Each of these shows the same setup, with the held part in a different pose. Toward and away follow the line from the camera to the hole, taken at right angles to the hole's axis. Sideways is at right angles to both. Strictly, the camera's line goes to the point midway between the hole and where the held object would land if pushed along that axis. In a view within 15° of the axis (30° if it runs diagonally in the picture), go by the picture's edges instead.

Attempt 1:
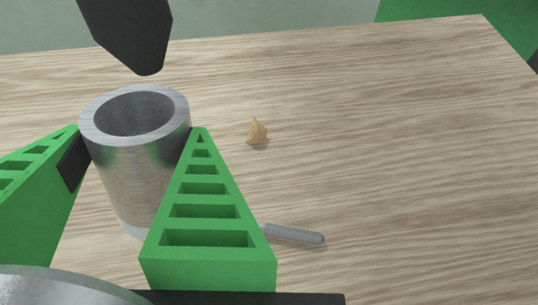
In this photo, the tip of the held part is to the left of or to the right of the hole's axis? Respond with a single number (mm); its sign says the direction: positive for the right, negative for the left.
+7.7

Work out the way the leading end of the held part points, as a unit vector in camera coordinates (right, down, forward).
[0.09, 0.71, 0.70]

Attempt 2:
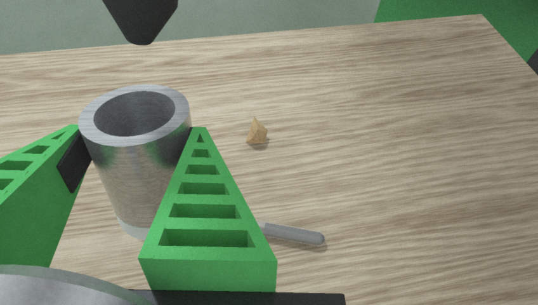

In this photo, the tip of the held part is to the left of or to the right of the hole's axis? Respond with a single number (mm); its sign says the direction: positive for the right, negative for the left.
+7.4

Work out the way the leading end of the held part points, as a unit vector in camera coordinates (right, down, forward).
[-0.26, 0.69, 0.68]

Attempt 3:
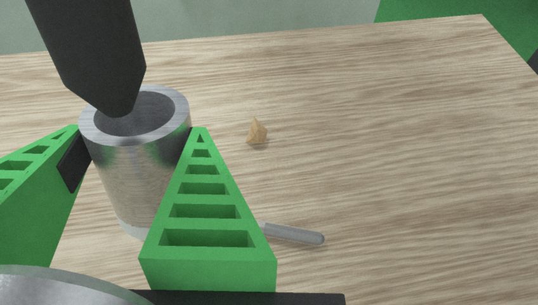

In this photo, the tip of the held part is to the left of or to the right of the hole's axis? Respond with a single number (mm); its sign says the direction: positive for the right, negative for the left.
-4.8

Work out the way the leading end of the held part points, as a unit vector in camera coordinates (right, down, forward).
[-0.02, 0.71, 0.71]

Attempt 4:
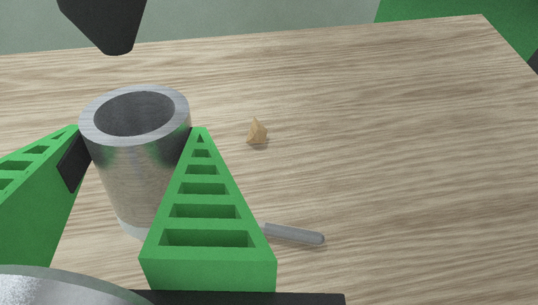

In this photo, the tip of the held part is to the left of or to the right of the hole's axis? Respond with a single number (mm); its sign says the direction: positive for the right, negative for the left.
0.0

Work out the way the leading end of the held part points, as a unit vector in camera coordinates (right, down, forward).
[-0.02, 0.75, 0.66]

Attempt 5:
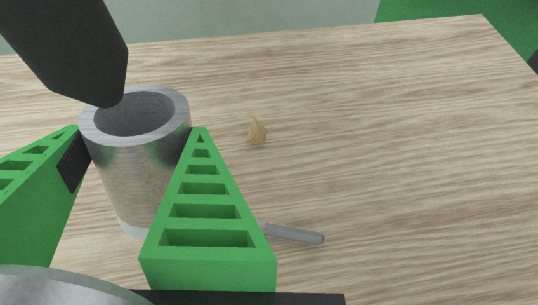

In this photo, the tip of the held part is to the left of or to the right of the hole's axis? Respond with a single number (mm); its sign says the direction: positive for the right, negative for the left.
-6.5

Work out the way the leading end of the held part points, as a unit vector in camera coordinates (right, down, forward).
[0.07, 0.54, 0.84]

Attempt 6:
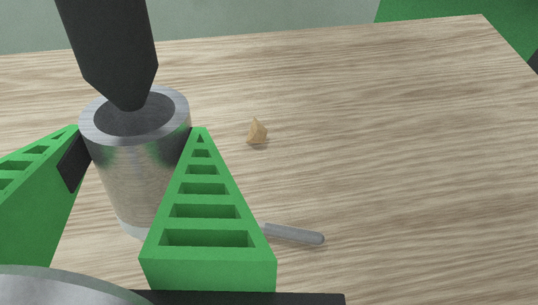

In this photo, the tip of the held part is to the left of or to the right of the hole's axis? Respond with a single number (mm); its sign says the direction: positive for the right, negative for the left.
-0.5

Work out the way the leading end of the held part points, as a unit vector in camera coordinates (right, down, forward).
[-0.02, 0.75, 0.66]
